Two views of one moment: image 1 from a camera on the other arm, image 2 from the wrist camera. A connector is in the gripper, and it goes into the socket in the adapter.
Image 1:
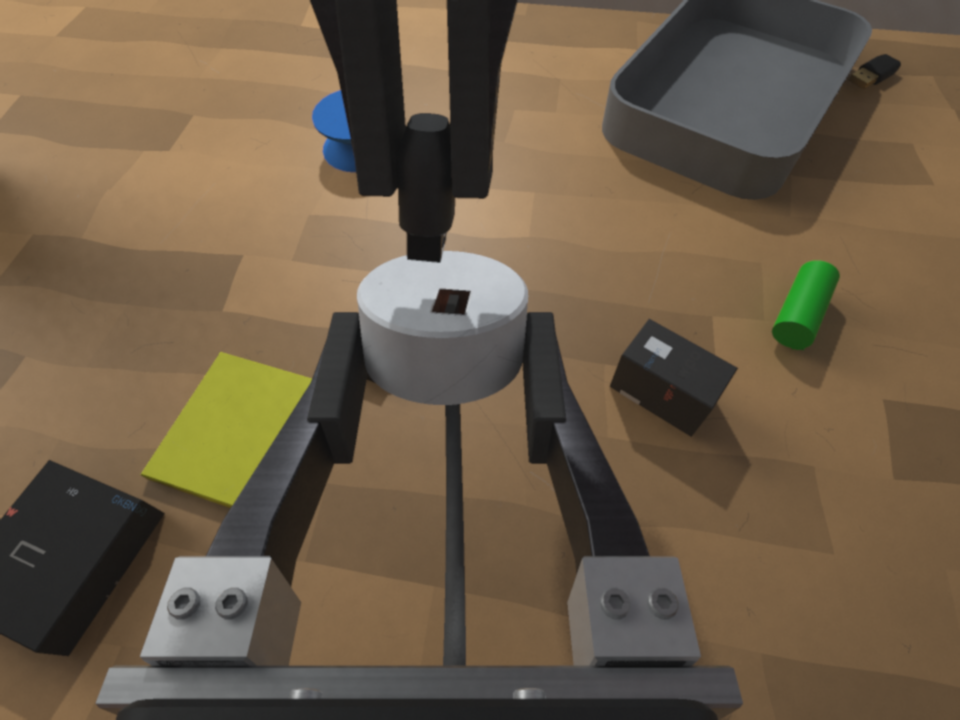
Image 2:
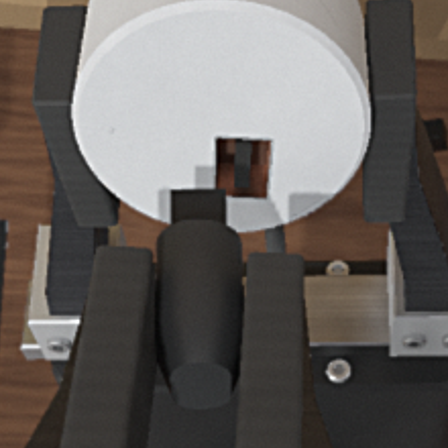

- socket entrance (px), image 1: (451, 301)
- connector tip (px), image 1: (427, 249)
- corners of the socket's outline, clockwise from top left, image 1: (439, 288), (471, 290), (465, 315), (431, 312)
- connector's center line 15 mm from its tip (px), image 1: (427, 187)
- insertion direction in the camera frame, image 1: [-0.02, 0.80, 0.59]
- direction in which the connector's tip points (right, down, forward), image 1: [-0.06, 0.76, 0.65]
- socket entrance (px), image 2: (242, 168)
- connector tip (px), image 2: (199, 214)
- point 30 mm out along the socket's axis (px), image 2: (238, 324)
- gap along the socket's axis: 12 mm
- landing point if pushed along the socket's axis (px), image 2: (202, 156)
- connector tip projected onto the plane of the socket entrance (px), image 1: (428, 295)
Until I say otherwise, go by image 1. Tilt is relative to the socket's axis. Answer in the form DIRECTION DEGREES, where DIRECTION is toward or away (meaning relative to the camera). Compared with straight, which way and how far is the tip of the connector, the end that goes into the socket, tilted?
away 4
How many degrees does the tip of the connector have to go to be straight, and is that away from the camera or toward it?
4°, toward the camera
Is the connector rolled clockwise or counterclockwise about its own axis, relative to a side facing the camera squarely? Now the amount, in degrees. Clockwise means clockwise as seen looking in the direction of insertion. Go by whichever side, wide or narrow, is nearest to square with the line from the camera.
8° clockwise
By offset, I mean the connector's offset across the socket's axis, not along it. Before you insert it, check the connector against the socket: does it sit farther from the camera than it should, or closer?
Farther
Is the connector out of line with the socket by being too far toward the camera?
No
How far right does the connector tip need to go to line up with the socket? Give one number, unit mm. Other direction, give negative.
+5
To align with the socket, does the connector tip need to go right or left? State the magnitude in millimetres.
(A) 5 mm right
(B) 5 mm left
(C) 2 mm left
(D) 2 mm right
A
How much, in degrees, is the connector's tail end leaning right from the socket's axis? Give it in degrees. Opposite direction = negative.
+2
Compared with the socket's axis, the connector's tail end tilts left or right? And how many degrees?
2° right
